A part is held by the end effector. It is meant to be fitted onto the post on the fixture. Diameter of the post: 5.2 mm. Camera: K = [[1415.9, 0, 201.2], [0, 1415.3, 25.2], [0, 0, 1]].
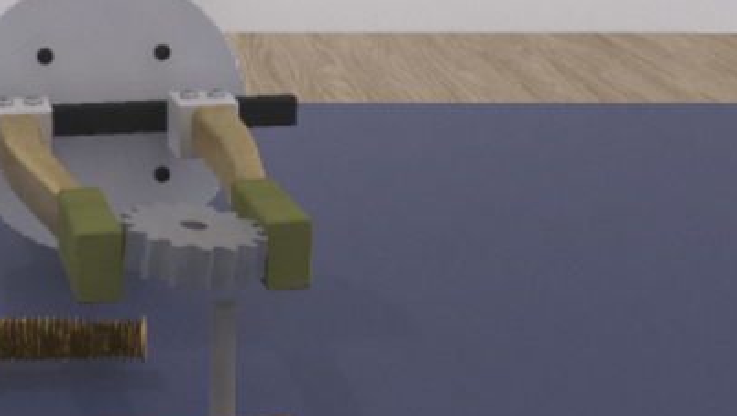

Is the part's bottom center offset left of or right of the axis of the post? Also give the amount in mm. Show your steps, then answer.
Bottom at [189, 263], post at [223, 303]
Gap along the axis ≈ 10.5 mm
Pushed straight on, it lands at [189, 311]
Its miss has a component of 34.2 px left
Scale that way ≈ 4.79 px/mm
Offset = 34.2 / 4.79 = 7.1 mm
=> 7.1 mm left
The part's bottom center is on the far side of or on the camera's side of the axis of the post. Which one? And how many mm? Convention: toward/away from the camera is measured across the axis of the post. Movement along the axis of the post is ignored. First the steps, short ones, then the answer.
Bottom at [189, 263], post at [223, 303]
Gap along the axis ≈ 10.5 mm
Pushed straight on, it lands at [189, 311]
Its miss has a component of 8.2 px towards the camera
Scale that way ≈ 1.77 px/mm
Offset = 8.2 / 1.77 = 4.6 mm
=> 4.6 mm to the camera's side
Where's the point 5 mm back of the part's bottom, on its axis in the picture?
[192, 240]
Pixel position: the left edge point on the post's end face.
[211, 303]
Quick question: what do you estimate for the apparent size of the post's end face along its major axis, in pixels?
24
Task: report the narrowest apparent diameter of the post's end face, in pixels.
9
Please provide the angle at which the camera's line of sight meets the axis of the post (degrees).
69
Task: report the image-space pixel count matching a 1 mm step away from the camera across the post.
1.7
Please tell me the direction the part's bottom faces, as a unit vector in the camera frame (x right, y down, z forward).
[-0.12, 0.98, 0.16]
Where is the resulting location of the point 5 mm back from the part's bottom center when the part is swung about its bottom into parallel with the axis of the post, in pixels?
[189, 240]
